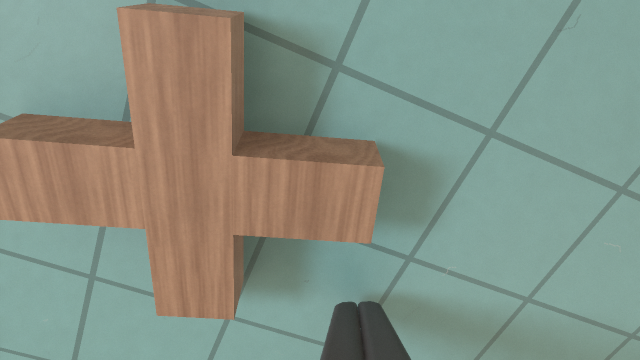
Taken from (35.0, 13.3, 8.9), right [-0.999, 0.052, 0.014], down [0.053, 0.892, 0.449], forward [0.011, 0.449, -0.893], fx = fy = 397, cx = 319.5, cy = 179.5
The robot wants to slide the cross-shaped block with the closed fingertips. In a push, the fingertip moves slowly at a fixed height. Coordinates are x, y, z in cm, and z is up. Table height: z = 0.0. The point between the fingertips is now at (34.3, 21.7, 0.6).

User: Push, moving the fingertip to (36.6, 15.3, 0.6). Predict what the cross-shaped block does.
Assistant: It slides, and turns counterclockwise by about 45° (seen from above).

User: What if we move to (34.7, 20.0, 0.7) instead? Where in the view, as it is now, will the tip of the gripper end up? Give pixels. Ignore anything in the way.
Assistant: (341, 268)

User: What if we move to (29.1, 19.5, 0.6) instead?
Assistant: (559, 237)
